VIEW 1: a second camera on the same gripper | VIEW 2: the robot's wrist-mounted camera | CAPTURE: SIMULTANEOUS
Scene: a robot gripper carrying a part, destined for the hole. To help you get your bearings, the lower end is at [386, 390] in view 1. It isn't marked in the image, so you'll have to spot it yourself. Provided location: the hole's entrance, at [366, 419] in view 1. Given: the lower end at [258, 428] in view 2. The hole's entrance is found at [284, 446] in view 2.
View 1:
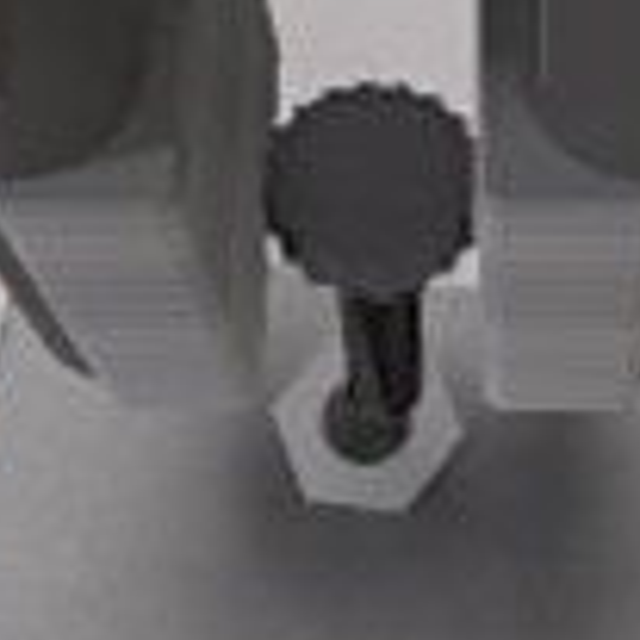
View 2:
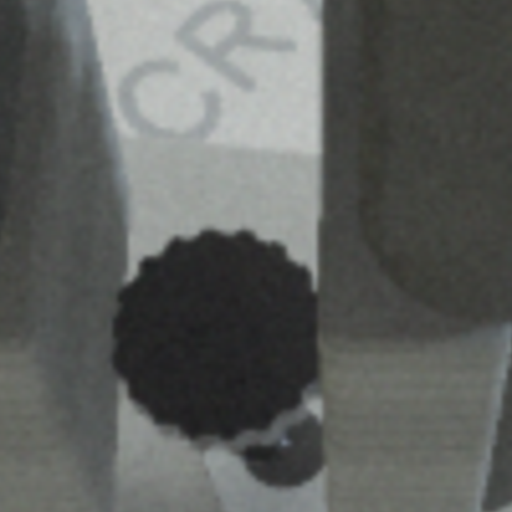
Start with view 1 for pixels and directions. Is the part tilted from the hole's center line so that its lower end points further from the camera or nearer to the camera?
nearer

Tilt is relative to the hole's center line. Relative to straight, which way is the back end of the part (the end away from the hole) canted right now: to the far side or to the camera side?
Far side

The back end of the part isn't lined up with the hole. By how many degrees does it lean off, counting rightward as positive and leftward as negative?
+4°
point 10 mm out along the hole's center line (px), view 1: [356, 378]
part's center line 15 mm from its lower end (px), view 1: [380, 288]
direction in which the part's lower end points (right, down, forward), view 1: [-0.03, 0.53, 0.85]
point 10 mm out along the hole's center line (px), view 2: [279, 399]
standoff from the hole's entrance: 5 mm
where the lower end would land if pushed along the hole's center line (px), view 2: [261, 452]
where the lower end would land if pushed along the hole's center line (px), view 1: [390, 412]

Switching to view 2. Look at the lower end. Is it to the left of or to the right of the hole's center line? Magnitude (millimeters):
2 mm left
